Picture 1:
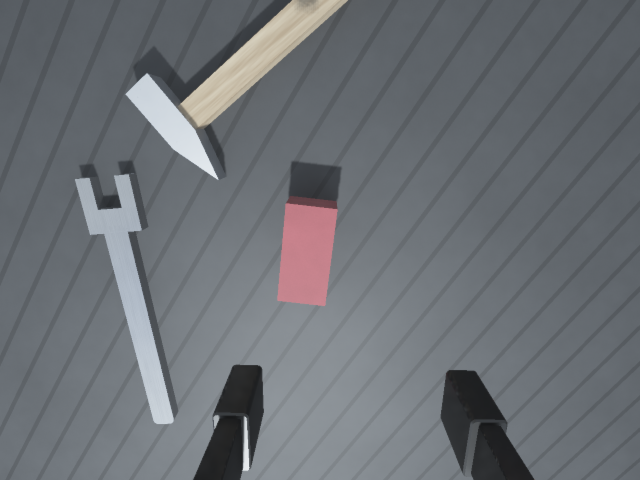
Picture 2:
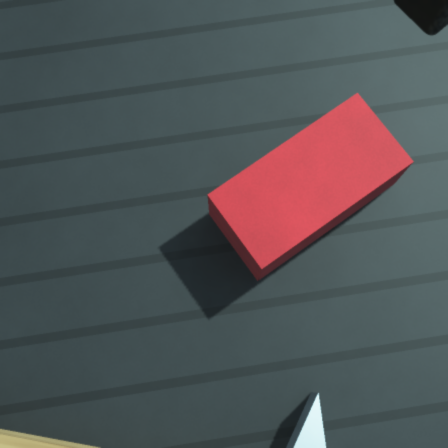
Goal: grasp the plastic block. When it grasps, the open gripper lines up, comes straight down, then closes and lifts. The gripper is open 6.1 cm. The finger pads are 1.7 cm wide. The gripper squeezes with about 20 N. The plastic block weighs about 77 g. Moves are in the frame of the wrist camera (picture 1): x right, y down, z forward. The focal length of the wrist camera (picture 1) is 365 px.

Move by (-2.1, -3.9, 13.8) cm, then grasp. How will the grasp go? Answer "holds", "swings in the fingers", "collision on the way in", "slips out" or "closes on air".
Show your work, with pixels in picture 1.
Open fingertips: (264, 257) and (349, 259)
Their height above the table: 3.5 cm
Way in: clear.
Between the pads: nothing. They close 0.4 cm short of it.
Answer: closes on air

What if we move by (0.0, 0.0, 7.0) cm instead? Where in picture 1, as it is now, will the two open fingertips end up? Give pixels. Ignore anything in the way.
(283, 335) and (398, 338)
